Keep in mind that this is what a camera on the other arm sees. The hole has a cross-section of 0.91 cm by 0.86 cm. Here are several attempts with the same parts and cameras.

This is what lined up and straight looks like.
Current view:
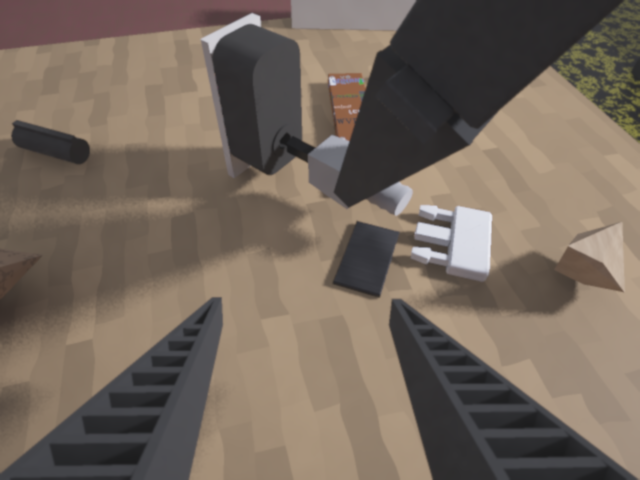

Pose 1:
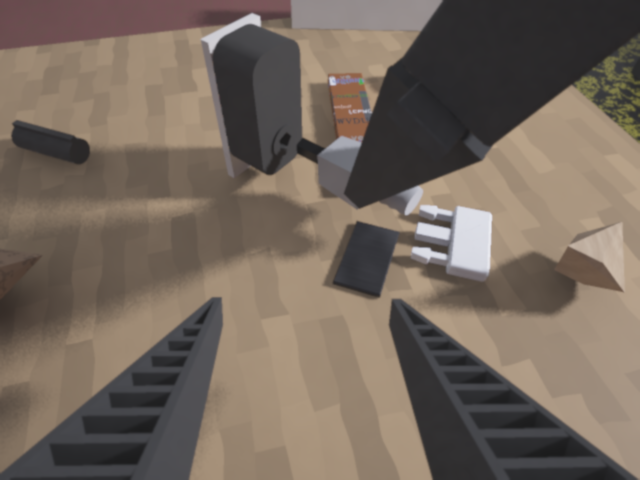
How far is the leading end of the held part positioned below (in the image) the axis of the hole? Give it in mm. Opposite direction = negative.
-1.6

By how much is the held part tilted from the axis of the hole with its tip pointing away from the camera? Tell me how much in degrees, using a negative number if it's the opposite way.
2
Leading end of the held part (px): (301, 145)

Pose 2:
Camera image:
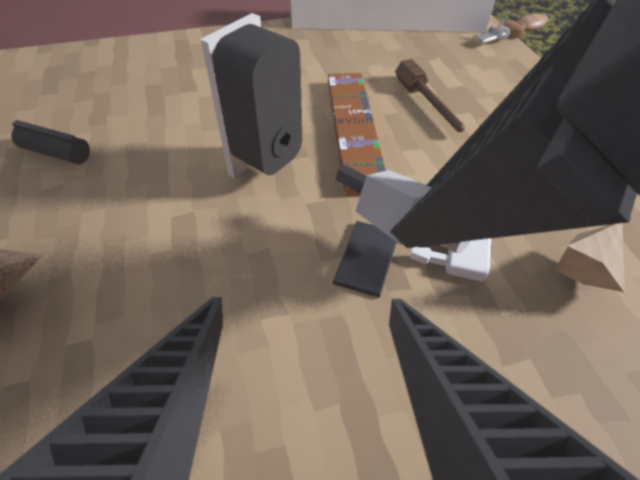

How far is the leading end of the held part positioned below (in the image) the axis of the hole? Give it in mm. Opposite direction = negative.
1.5

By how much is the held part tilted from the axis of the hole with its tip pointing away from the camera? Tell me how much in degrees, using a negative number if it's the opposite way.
6
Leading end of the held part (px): (341, 173)

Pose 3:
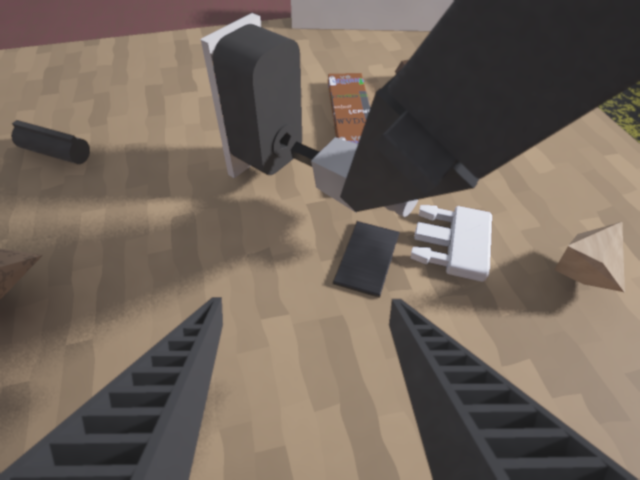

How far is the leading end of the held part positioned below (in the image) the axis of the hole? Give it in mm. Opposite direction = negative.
1.3

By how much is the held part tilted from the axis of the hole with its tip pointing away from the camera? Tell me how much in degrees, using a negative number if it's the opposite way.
2
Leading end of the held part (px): (295, 149)

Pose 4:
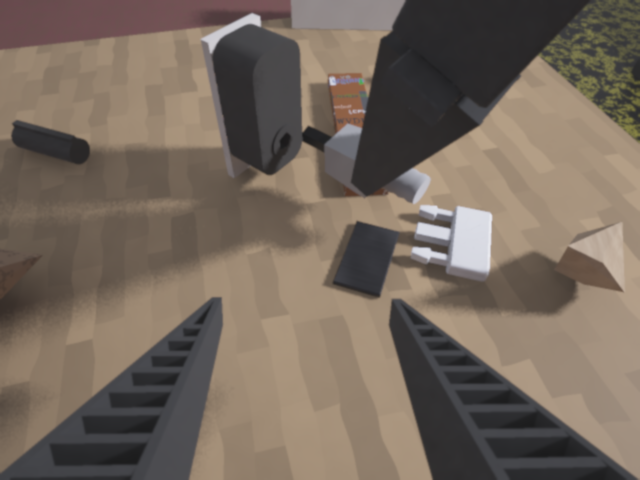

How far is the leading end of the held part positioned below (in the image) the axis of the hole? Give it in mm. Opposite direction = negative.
-8.2

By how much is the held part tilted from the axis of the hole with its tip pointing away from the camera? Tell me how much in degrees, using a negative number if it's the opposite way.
0
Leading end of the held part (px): (306, 133)

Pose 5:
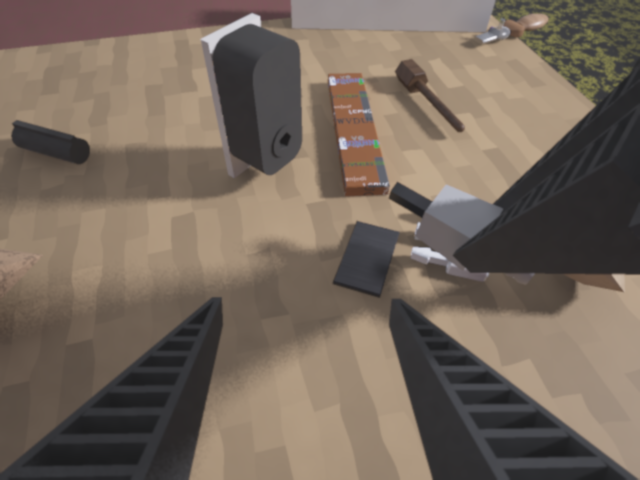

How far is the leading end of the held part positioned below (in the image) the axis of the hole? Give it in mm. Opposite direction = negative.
-3.0

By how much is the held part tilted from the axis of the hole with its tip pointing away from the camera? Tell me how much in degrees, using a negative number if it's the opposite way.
-5
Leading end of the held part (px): (393, 189)
